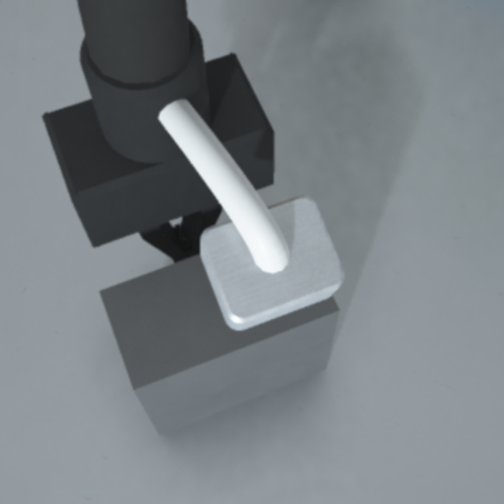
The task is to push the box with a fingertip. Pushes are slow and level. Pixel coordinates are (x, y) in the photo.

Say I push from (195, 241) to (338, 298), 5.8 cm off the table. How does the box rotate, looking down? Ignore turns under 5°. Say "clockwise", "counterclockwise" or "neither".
clockwise
